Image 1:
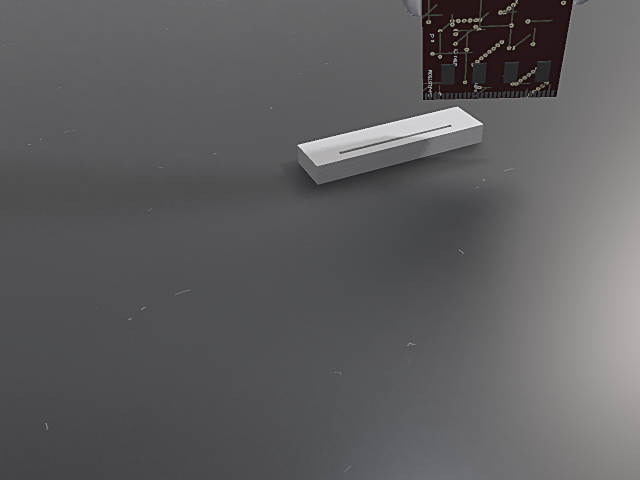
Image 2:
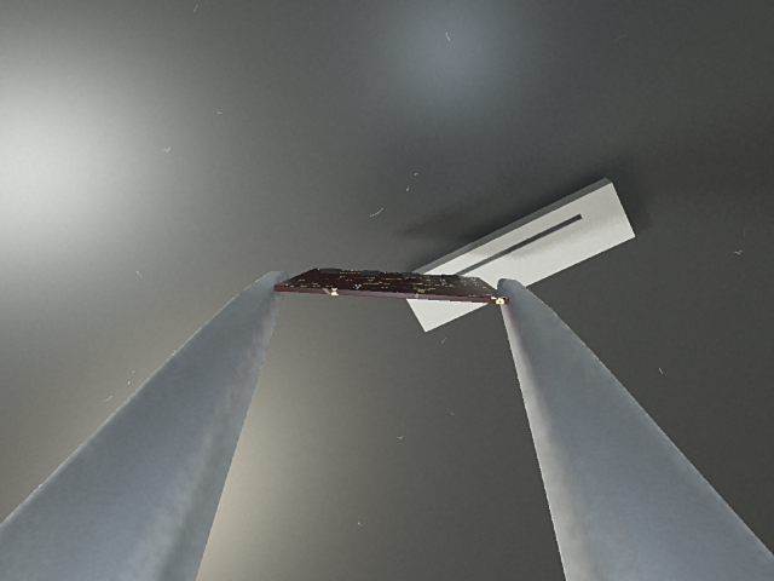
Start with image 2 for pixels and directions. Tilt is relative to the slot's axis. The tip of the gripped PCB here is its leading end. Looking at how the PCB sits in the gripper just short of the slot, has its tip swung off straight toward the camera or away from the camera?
Its tip has swung 16° away from the camera.
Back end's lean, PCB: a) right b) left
a
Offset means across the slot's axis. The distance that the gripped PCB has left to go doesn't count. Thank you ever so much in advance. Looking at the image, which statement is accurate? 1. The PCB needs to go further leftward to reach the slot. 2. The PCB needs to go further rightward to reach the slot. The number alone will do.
2
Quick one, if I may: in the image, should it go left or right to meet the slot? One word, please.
right
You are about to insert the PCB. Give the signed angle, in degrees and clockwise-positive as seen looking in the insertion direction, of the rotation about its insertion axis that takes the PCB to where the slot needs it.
-31°
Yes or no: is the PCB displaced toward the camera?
No
